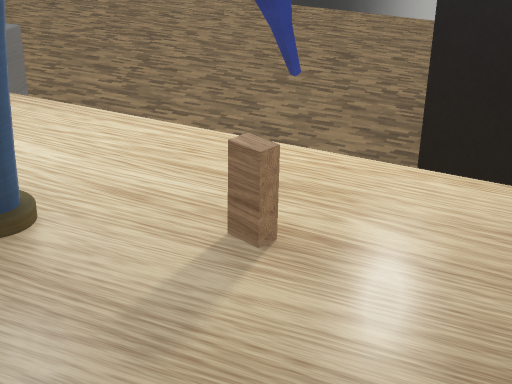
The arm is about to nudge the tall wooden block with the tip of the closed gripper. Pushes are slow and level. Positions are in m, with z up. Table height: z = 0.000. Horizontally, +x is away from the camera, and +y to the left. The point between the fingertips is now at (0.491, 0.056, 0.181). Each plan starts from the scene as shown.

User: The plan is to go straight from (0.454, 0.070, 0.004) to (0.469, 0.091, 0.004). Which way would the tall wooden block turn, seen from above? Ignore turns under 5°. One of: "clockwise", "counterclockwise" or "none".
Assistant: clockwise

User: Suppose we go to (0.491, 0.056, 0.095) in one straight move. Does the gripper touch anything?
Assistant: No.

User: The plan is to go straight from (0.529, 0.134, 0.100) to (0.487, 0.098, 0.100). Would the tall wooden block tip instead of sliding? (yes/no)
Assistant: yes

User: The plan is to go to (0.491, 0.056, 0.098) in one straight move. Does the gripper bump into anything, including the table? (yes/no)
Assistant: no

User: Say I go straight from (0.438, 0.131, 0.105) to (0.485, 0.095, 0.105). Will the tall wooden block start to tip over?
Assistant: Yes

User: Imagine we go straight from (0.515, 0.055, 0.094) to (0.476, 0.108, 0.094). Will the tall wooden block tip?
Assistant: Yes.

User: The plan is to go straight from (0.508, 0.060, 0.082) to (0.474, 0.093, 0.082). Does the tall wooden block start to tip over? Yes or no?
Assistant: Yes
